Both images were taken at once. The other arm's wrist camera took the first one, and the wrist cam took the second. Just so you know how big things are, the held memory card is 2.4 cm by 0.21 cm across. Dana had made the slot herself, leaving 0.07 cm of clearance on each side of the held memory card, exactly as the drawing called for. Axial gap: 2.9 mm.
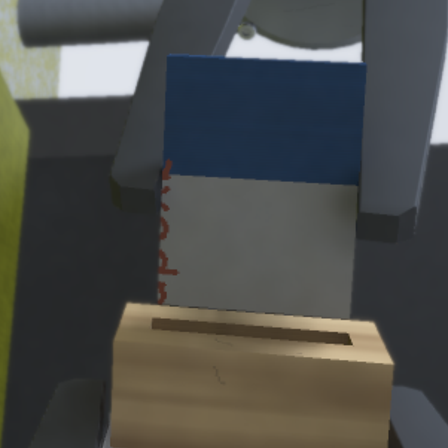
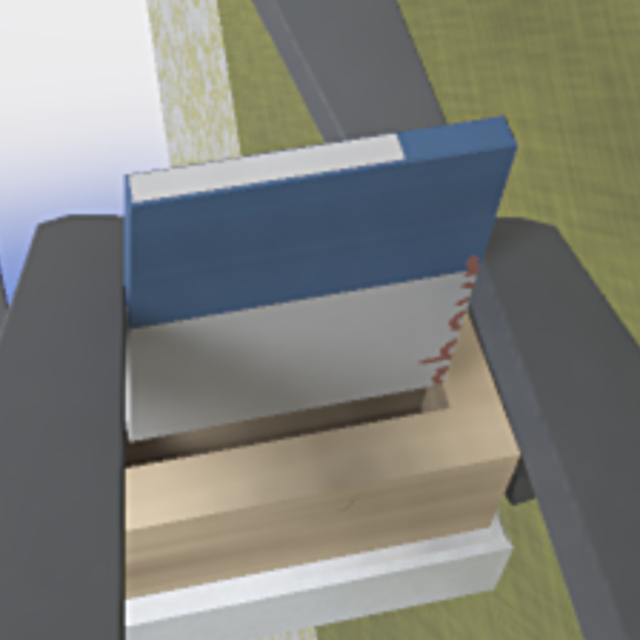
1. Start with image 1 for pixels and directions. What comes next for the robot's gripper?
It's lined up and straight, so guide it straight in.

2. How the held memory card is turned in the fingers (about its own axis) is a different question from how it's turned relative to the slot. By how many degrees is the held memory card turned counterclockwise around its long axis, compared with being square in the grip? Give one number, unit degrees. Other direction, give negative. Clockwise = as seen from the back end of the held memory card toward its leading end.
+10
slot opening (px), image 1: (249, 331)
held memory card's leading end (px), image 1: (251, 309)
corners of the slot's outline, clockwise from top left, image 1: (152, 317), (348, 333), (353, 345), (149, 329)
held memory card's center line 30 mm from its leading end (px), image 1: (264, 74)
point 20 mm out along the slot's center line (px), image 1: (257, 177)
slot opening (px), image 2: (284, 414)
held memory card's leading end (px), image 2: (285, 398)
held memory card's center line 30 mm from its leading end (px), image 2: (320, 176)
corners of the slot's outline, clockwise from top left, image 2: (116, 419), (434, 362), (450, 408), (124, 469)
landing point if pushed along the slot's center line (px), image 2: (282, 415)
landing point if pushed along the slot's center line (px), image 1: (250, 330)
